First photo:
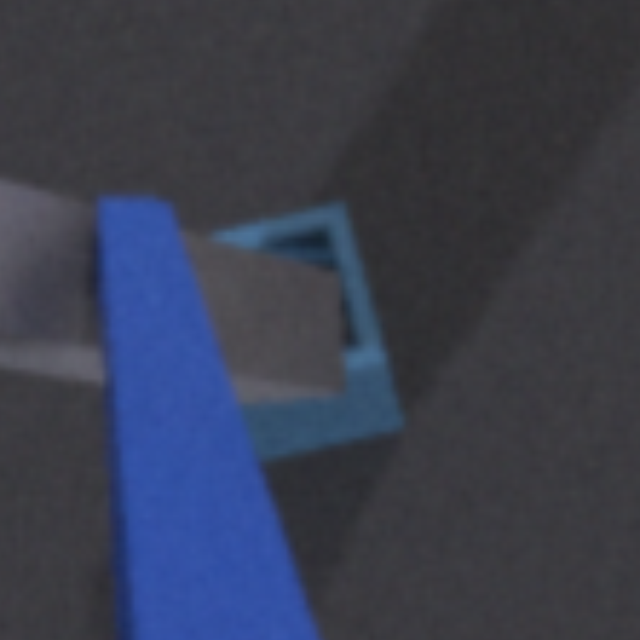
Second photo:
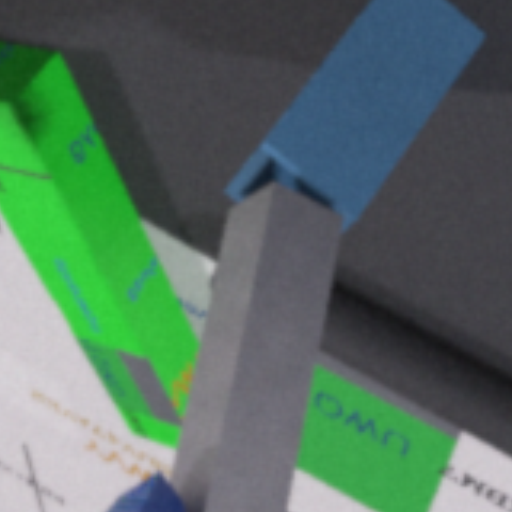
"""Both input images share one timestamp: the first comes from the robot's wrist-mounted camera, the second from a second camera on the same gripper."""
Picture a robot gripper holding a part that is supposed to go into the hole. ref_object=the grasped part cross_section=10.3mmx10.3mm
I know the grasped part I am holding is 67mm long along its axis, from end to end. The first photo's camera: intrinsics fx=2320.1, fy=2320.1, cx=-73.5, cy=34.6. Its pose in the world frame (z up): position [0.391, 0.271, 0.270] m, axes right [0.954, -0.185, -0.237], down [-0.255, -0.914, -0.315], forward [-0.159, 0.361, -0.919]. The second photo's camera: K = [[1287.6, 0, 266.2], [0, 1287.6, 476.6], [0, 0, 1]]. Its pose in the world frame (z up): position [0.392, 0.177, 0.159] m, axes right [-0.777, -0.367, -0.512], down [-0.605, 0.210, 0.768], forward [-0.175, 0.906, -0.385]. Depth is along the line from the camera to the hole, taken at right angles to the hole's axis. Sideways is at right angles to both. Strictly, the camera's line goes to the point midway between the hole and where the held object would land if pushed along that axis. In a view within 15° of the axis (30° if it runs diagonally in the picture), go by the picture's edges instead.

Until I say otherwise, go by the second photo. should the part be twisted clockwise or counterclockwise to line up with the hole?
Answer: counterclockwise
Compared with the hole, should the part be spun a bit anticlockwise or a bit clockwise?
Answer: anticlockwise
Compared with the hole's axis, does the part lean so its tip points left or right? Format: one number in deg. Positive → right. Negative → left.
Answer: -22
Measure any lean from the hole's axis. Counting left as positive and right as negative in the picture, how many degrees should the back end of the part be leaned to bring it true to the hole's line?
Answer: 22°
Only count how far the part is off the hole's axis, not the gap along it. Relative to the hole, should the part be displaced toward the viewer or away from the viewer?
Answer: Away from the viewer
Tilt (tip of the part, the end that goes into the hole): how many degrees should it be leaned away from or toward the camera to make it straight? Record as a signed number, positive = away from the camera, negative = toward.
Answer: 2°
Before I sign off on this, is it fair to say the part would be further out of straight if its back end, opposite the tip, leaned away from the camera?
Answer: Yes
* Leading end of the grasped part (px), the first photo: (287, 338)
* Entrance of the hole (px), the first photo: (281, 301)
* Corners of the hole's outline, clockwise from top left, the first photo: (208, 257), (326, 228), (356, 345), (236, 374)
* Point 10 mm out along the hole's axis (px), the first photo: (269, 276)
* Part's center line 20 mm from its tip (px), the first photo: (172, 314)
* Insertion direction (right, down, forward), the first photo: [0.24, 0.31, 0.92]
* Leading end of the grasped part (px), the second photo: (286, 213)
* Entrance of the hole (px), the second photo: (288, 204)
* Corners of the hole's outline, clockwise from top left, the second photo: (271, 159), (338, 214), (304, 247), (241, 194)
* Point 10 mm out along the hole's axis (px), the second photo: (247, 260)
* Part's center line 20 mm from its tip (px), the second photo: (255, 362)
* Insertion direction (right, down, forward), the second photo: [0.51, -0.77, 0.38]
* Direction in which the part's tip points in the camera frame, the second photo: [0.19, -0.94, 0.29]
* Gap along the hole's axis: 3.9 mm
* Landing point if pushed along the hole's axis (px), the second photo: (302, 191)
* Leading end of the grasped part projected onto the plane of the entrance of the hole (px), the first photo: (292, 347)
